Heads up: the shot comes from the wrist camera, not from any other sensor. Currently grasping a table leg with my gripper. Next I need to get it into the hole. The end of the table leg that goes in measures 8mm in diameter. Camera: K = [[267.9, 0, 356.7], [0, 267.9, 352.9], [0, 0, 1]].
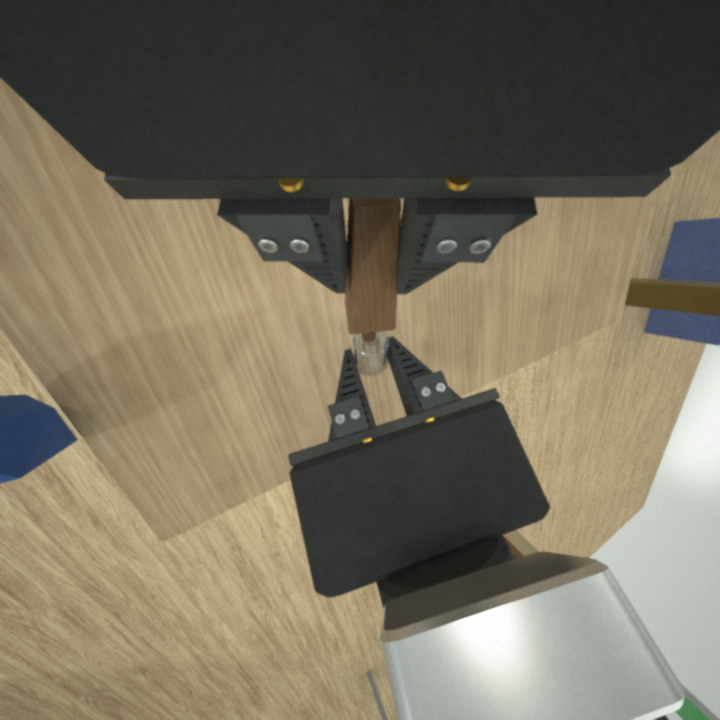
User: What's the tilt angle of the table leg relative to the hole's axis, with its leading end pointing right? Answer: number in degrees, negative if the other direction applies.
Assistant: -1
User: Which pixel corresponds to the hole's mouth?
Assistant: [370, 339]
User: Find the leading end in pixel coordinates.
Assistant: [368, 336]
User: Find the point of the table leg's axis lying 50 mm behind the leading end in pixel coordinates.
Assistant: [371, 261]
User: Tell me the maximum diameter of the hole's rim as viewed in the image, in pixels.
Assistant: 16 px
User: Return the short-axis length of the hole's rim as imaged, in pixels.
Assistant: 13 px
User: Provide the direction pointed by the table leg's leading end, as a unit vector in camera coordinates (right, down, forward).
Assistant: [0.01, 0.52, 0.85]
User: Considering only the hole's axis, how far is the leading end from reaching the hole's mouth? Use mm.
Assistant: 3 mm
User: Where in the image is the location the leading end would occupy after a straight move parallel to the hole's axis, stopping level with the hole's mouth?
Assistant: [368, 339]
